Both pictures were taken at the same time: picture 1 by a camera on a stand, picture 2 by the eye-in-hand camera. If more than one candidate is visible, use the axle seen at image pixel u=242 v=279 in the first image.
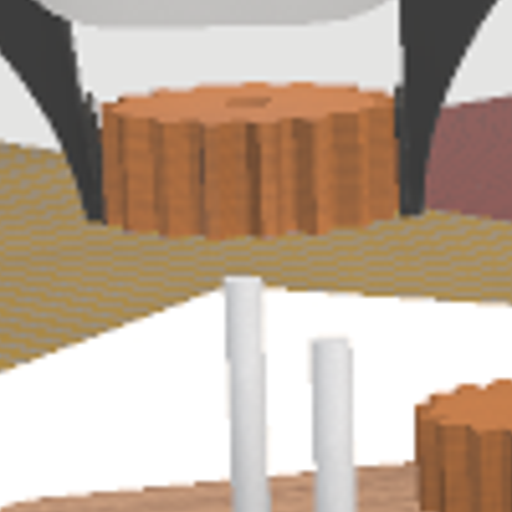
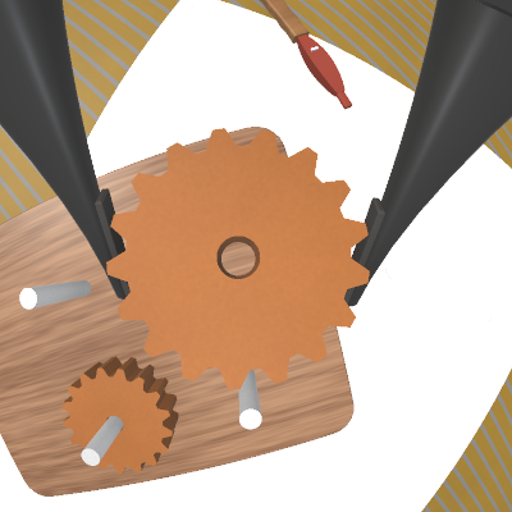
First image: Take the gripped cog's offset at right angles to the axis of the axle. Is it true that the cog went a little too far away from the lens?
No
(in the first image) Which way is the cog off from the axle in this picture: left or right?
right
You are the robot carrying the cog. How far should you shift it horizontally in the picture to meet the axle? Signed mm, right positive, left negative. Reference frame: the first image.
-2 mm
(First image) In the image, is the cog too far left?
No
